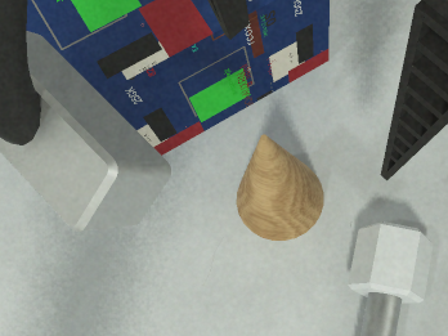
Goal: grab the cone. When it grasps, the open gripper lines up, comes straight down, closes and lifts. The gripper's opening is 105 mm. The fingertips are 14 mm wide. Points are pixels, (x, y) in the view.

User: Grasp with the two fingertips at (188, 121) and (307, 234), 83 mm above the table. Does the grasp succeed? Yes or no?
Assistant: No
